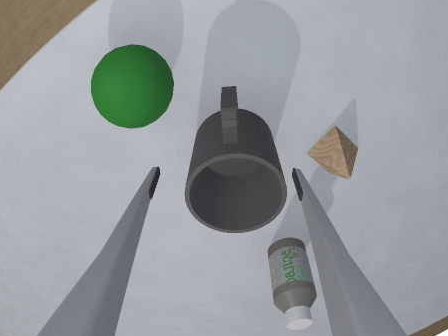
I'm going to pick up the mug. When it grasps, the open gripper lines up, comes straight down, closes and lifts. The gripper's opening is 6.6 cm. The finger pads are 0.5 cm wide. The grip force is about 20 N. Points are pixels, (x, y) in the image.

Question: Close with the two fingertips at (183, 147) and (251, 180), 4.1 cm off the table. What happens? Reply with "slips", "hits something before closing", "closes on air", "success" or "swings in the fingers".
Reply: success
